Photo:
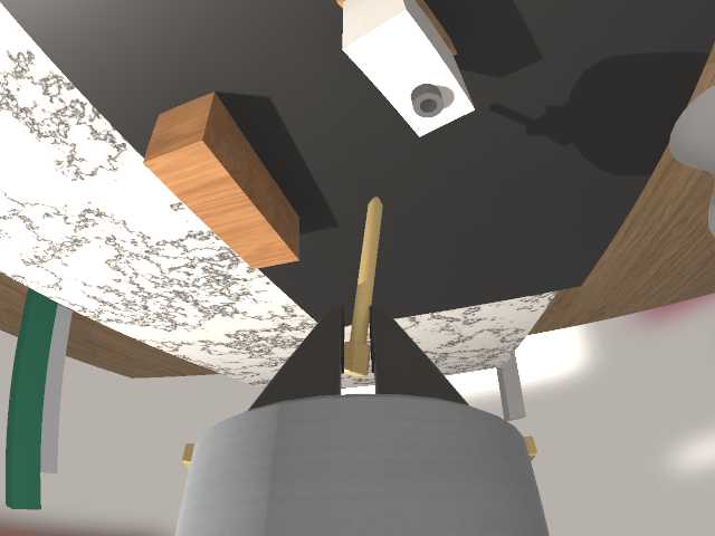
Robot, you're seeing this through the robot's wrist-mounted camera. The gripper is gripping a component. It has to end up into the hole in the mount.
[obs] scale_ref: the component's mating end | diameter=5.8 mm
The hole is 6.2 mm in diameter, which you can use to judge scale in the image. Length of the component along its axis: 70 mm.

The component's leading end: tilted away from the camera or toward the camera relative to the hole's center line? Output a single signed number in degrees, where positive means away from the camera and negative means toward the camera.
-5
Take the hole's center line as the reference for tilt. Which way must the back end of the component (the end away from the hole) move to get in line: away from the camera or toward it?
Toward it
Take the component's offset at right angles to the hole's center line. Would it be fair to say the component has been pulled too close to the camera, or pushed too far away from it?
pushed
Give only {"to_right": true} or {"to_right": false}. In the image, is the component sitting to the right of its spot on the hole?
{"to_right": false}
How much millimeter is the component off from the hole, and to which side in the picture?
24.4 mm to the left
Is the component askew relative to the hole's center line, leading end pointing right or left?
Right
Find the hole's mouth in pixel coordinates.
(428, 105)
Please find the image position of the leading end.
(376, 198)
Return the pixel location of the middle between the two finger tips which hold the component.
(356, 314)
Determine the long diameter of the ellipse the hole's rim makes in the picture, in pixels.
17 px
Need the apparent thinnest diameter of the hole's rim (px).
14 px
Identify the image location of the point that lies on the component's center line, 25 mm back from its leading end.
(369, 253)
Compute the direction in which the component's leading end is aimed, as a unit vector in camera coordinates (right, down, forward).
[0.13, -0.91, 0.39]
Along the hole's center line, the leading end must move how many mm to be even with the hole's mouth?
12.7 mm
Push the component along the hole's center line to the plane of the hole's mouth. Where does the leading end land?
(374, 175)
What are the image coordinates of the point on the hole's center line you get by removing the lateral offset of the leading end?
(434, 127)
